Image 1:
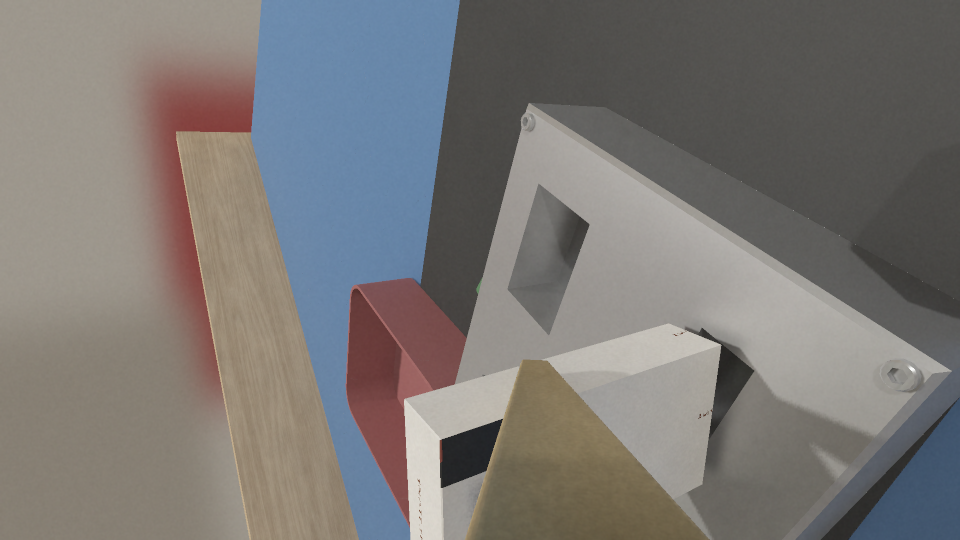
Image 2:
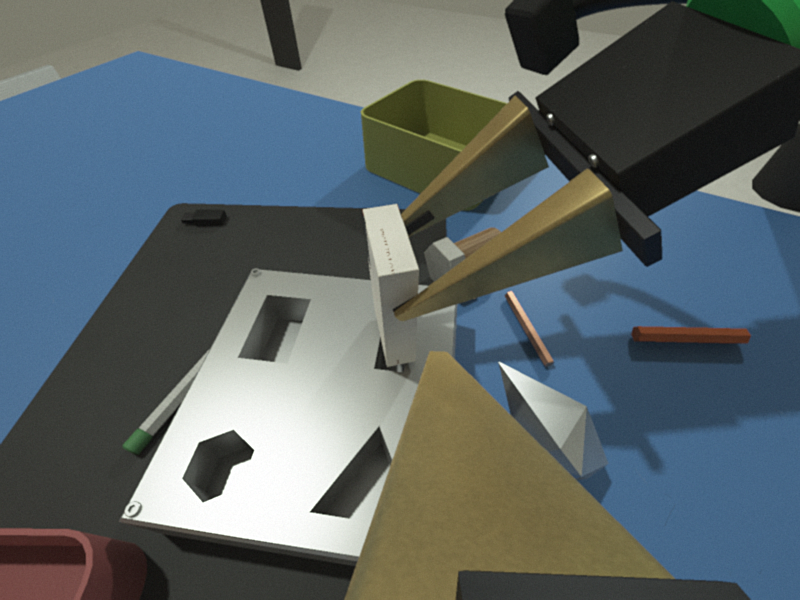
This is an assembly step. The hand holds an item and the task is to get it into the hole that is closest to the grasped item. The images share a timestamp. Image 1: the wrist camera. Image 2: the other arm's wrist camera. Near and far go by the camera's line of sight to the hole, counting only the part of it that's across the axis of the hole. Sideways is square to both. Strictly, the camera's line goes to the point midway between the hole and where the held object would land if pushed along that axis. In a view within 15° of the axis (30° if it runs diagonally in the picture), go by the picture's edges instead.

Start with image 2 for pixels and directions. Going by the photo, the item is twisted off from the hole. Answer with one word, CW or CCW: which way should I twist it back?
CW

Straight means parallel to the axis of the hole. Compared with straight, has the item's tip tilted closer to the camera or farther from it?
Farther from the camera.

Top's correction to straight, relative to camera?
2° away from the camera.

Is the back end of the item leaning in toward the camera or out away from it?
toward

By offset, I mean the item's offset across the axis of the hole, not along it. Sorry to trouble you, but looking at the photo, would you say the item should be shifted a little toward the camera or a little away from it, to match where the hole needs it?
toward
